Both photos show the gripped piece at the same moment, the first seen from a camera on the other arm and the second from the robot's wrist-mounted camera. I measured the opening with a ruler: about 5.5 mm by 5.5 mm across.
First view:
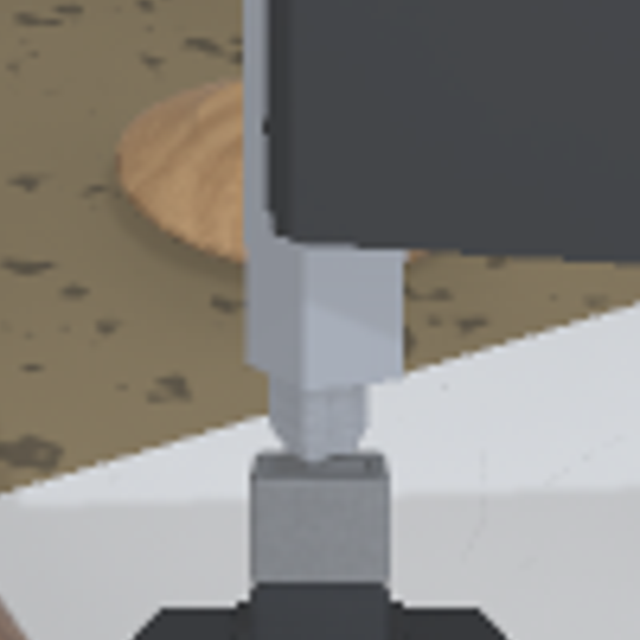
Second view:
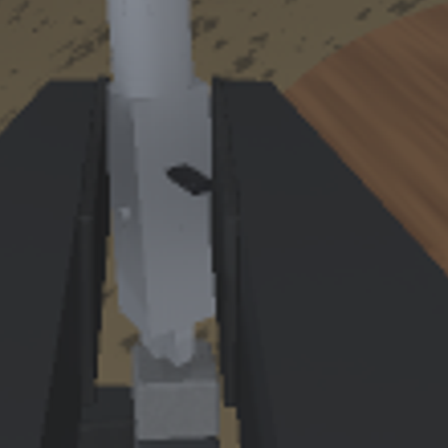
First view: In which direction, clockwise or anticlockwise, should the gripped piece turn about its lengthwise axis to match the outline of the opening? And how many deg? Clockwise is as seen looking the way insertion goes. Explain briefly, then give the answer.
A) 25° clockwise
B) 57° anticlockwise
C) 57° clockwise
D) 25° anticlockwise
Across its tip, its midline runs from [297, 456] to [347, 450]
Matched to the opening, that would run from [294, 453] to [350, 453]
So it's rolled about 25° anticlockwise
So: A
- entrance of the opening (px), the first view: [320, 464]
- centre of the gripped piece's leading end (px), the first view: [322, 453]
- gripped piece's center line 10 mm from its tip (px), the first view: [323, 287]
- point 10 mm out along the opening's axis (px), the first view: [320, 297]
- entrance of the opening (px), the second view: [174, 361]
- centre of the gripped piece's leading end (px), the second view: [174, 356]
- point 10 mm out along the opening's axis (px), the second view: [172, 271]
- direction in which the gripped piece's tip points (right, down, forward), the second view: [0.08, 0.96, 0.25]
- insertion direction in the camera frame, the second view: [0.03, 0.97, 0.25]
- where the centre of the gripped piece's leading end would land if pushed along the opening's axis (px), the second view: [174, 362]
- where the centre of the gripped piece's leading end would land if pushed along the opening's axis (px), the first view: [322, 464]
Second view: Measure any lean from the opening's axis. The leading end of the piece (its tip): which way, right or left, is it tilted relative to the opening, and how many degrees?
Right, 3°
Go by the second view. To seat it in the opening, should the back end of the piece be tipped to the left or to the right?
right
